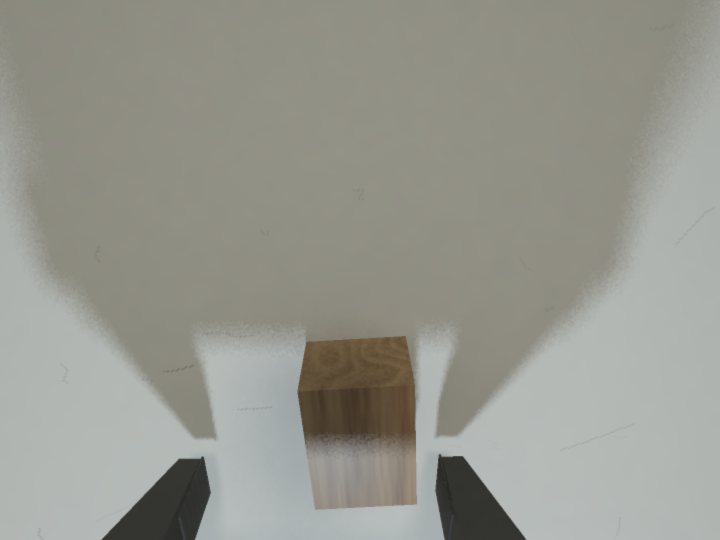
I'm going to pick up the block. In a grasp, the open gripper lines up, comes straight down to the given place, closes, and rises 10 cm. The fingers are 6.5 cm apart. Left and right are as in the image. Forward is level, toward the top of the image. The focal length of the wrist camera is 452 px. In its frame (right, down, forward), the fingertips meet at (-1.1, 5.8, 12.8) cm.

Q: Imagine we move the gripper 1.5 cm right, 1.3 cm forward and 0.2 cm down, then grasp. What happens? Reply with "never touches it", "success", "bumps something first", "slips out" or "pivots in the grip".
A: success
